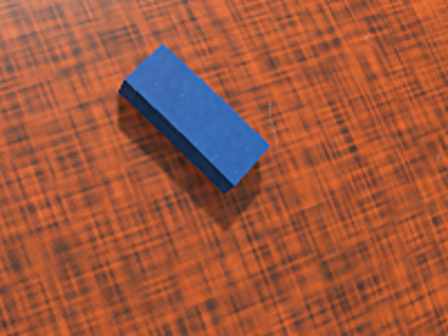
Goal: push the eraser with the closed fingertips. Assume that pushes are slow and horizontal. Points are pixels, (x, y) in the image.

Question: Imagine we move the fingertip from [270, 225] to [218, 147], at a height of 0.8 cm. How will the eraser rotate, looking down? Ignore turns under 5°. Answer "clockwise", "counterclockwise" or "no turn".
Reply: no turn
